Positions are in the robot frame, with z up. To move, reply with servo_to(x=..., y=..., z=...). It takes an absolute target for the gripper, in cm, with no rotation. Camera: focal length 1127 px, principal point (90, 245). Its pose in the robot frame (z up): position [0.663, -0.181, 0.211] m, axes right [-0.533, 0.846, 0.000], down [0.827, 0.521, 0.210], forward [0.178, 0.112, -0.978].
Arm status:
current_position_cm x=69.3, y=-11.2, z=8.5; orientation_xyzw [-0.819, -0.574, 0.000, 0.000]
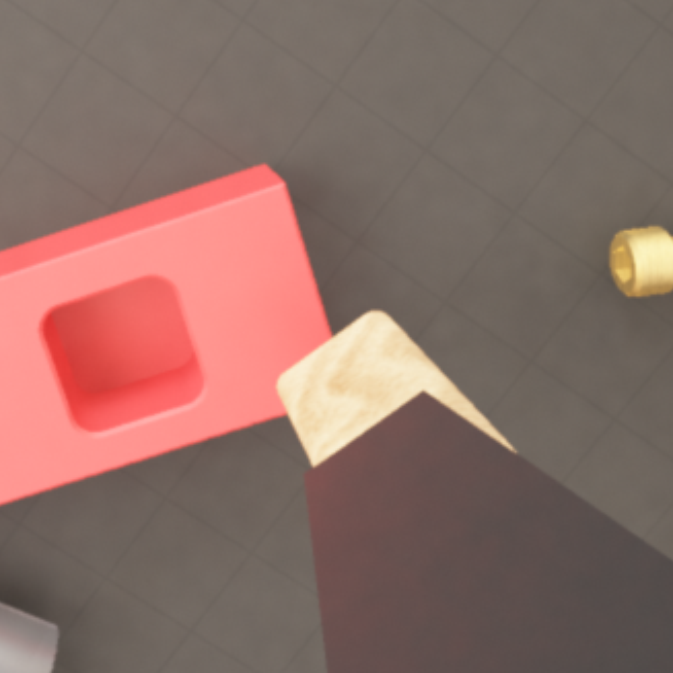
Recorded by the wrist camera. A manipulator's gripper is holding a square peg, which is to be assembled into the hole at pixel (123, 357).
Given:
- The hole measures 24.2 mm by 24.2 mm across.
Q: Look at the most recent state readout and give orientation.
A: [-0.819, -0.574, 0.000, 0.000]
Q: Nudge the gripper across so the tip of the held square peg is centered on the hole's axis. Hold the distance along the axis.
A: servo_to(x=71.3, y=-14.4, z=8.5)
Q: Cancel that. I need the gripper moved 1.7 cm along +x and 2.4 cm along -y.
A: servo_to(x=71.0, y=-13.6, z=8.5)
